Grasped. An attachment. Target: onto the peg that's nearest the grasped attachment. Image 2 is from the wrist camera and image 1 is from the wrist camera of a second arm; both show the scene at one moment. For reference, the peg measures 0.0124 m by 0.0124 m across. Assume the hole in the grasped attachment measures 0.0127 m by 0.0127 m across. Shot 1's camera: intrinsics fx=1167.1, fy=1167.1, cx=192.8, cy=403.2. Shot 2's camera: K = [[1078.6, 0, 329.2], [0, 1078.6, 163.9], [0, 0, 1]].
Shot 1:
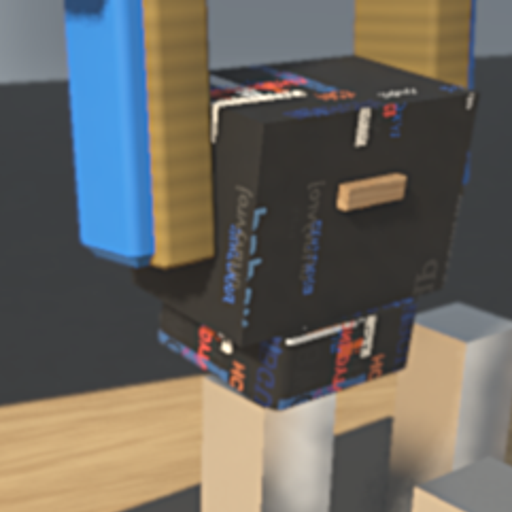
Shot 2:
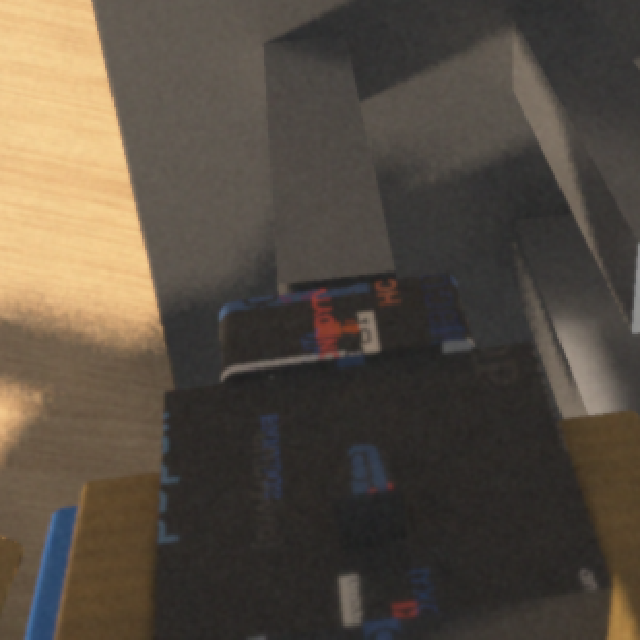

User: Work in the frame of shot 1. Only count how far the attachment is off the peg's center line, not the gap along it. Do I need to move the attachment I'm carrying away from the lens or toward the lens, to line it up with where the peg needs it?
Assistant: I need to move it away from the lens.
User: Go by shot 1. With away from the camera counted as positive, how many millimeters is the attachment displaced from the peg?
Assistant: -1.5 mm
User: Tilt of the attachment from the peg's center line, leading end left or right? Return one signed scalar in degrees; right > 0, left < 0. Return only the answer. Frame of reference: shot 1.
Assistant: -4
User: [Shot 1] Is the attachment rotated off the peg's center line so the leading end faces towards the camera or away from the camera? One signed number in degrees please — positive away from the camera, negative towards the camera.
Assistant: 4
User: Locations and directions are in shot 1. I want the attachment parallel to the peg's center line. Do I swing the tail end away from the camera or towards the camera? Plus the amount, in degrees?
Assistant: 4° away
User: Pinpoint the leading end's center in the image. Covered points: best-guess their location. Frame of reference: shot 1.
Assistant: (282, 353)
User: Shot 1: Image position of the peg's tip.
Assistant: (269, 381)
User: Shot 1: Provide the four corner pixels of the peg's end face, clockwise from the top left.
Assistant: (203, 377), (274, 356), (336, 385), (264, 408)
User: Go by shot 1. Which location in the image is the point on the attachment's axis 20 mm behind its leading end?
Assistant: (300, 204)
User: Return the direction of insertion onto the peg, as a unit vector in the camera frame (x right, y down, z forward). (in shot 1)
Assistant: [-0.01, 0.91, 0.41]
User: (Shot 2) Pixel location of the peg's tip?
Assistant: (341, 323)
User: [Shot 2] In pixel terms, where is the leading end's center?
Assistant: (347, 367)
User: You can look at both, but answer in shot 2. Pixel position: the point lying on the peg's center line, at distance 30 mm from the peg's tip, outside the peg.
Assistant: (372, 555)
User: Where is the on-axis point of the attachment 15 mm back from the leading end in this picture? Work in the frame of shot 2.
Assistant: (364, 487)
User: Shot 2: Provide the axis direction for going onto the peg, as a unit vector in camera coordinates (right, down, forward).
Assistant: [-0.08, -0.52, 0.85]
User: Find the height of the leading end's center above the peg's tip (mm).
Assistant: 4.6
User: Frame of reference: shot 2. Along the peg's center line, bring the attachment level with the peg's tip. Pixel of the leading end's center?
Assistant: (343, 338)
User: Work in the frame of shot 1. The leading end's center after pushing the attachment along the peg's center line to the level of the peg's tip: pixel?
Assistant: (280, 386)
